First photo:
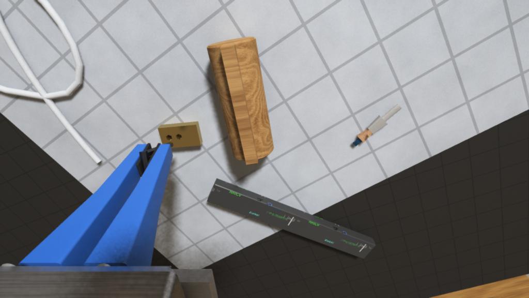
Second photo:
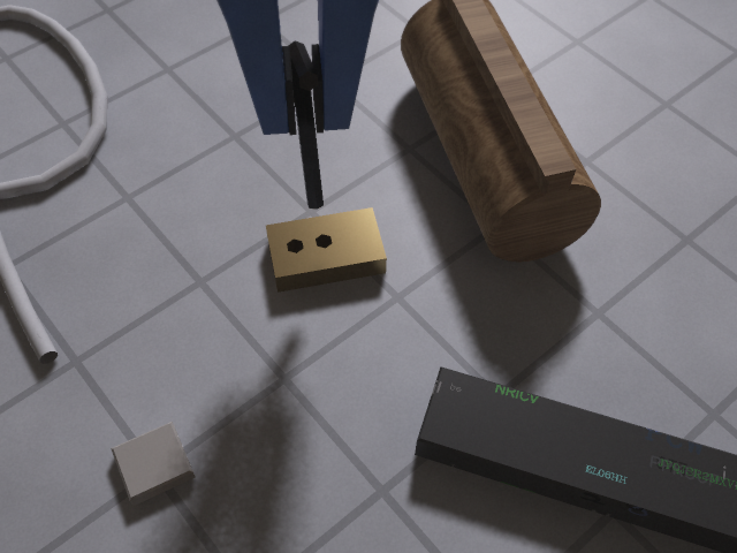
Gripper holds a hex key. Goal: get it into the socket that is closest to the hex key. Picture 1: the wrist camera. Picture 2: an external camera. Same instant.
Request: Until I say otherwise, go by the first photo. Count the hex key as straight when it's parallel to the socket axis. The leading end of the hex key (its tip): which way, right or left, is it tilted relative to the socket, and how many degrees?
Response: Right, 2°

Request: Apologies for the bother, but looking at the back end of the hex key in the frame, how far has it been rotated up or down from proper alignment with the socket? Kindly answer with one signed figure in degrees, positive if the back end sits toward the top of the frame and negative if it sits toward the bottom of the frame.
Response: +18°

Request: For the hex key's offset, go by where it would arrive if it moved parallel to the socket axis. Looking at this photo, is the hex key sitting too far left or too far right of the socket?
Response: It's sitting too far left.

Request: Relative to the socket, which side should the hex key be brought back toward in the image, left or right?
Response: Right
